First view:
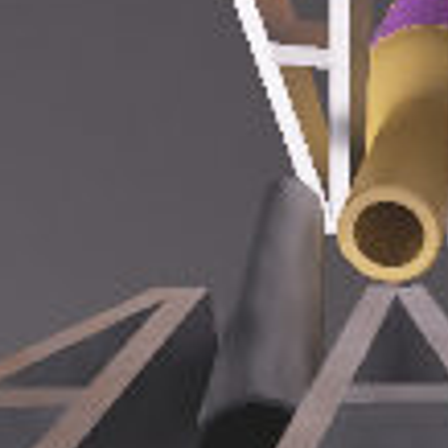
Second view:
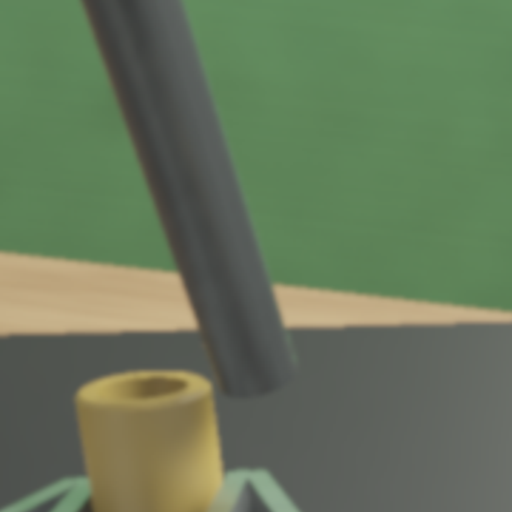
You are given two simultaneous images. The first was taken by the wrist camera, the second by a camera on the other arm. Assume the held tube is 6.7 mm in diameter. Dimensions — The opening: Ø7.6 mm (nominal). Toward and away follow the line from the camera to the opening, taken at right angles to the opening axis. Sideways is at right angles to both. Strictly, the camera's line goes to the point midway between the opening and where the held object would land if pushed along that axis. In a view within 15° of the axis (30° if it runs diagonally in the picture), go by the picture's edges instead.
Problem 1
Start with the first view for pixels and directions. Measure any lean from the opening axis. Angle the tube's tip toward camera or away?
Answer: toward
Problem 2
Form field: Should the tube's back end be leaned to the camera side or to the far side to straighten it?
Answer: The back end should be leaned 17° to the far side.
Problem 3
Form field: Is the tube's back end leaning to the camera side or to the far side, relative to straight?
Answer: The back end leans 17° to the camera side.
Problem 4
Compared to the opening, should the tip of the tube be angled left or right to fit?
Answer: Right.
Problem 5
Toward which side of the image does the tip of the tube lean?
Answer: Left
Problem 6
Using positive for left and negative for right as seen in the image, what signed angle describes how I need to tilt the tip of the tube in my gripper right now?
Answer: -3°
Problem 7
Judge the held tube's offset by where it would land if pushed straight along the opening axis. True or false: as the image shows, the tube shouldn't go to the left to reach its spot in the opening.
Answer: True
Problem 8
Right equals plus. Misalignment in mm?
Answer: -10.1 mm
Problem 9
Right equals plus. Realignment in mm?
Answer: 10.1 mm
